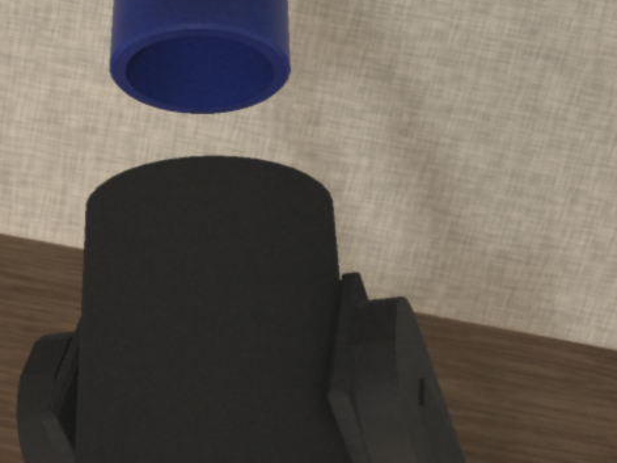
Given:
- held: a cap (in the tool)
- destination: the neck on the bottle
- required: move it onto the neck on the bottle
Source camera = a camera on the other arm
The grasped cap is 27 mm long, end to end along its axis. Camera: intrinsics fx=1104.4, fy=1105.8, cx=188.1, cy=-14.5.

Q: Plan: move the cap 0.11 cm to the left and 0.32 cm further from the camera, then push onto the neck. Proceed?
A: Not yet. That move goes the wrong way. Shift the cap 0.11 cm to the left and 0.32 cm nearer to the camera. Then slide it straight on.

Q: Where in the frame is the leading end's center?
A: (209, 207)

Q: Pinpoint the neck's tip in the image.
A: (199, 74)

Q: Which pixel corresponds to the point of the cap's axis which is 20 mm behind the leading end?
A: (214, 424)

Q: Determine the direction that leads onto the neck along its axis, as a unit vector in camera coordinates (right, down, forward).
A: [0.02, -0.83, 0.55]

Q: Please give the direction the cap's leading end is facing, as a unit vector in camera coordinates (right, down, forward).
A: [-0.01, -0.83, 0.56]

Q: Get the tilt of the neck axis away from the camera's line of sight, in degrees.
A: 61°

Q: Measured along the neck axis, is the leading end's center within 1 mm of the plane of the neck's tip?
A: No

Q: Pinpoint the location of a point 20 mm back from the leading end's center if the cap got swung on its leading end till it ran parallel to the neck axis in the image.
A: (207, 424)

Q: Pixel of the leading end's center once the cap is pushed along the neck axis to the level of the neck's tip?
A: (209, 89)
